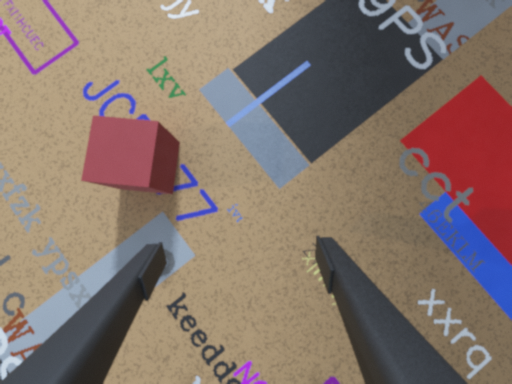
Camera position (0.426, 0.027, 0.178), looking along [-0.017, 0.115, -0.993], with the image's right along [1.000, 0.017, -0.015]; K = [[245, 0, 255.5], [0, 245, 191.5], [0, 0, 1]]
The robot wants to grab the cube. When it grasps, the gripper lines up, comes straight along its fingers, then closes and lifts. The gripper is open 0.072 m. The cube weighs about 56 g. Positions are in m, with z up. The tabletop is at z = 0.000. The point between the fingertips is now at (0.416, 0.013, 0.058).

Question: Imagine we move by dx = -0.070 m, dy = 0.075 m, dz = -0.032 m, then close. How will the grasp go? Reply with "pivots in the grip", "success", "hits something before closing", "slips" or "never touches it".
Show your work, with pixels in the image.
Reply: Open fingertips: (83, 126) and (194, 121)
Their height above the table: 0.026 m
Way in: clear.
The fingers overlap it by 0.019 m from their tips.
Width at the pads: 0.040 m
Once gripped, the pads press on it about 5° from head-on.
Weight: about 56 g
Center of mass: (137, 158)
The pads can hold that.
Answer: success
